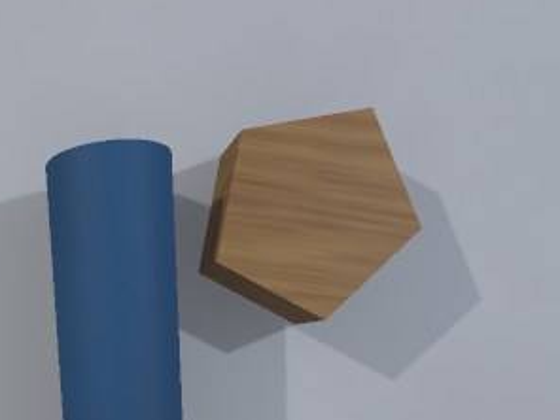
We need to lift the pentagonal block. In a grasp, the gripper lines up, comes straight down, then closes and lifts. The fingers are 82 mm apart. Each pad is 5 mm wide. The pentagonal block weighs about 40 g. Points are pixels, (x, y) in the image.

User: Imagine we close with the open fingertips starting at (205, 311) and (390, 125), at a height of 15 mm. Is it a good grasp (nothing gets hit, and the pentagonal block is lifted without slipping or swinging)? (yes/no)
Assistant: yes
